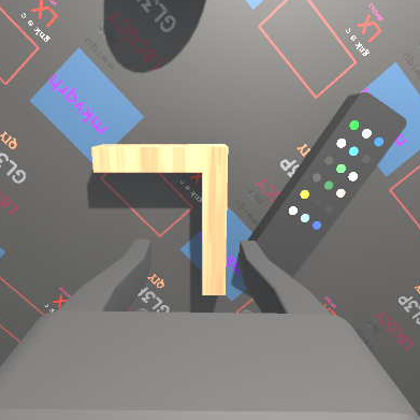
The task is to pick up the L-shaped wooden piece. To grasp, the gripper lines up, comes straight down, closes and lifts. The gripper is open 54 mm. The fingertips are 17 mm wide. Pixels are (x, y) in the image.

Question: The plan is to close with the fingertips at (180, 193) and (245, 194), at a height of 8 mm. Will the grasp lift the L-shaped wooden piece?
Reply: Yes.
